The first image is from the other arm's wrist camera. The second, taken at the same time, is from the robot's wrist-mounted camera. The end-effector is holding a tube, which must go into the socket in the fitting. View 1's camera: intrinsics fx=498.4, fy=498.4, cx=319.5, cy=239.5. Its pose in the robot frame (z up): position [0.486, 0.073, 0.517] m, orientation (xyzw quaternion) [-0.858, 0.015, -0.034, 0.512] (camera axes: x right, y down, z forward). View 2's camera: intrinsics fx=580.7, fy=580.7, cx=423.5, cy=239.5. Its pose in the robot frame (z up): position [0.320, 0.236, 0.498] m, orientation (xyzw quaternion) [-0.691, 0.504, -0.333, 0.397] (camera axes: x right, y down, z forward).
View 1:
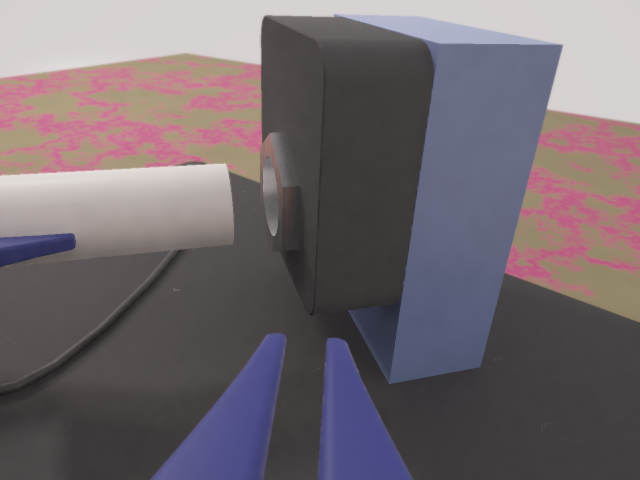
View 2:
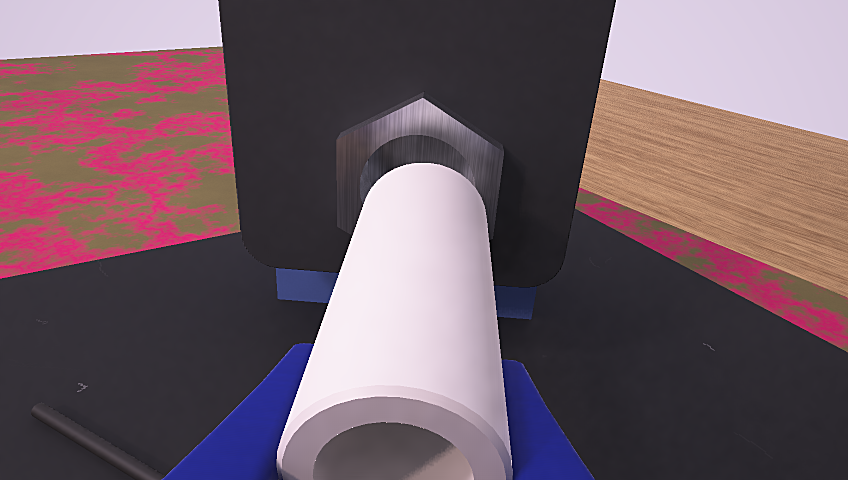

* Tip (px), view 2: [424, 221]
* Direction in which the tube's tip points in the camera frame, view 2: [0.05, -0.46, 0.89]
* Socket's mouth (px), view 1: [270, 196]
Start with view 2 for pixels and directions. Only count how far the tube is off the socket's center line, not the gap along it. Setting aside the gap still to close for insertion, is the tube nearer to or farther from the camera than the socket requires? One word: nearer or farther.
farther
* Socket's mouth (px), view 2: [417, 191]
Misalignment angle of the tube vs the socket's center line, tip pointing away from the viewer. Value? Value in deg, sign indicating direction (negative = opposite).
0
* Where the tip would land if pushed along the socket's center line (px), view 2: [427, 195]
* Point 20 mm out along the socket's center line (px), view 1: [224, 199]
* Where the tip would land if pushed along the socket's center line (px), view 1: [271, 201]
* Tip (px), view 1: [228, 204]
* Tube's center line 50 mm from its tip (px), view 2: [411, 328]
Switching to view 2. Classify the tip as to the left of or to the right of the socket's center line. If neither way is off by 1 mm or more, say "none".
Right
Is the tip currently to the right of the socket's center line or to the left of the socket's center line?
Right
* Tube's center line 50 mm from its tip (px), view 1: [104, 213]
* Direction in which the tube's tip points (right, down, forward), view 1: [0.96, -0.10, 0.27]
